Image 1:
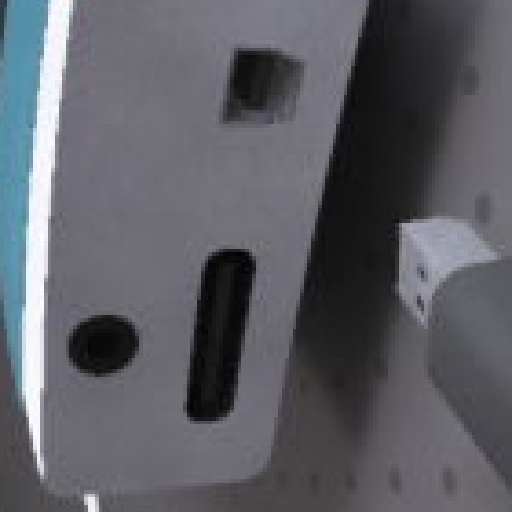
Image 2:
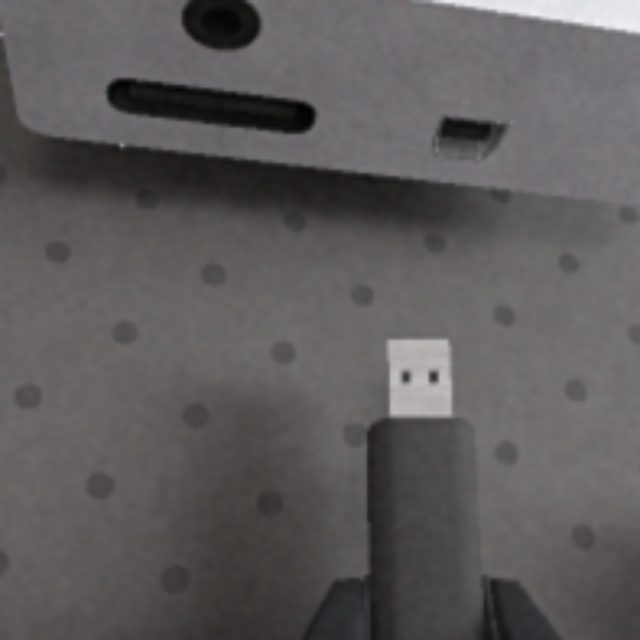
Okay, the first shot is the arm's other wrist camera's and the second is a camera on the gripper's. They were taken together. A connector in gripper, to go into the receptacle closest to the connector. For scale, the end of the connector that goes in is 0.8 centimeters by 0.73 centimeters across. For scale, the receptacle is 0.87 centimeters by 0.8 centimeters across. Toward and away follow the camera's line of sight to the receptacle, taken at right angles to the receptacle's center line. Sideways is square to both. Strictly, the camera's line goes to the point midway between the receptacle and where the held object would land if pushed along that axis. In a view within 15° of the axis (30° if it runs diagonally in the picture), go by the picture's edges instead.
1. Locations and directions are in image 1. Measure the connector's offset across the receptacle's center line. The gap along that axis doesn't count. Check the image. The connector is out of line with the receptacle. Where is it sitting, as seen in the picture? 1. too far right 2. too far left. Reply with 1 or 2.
1
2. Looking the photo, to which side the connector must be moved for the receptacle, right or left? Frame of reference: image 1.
Left
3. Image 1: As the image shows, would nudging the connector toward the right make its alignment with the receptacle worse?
Yes
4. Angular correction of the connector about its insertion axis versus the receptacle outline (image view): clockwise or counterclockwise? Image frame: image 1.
clockwise
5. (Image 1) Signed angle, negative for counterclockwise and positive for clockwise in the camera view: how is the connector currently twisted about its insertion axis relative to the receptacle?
-11°
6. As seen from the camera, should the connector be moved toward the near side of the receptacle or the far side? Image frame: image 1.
near
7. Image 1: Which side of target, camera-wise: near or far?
Far.
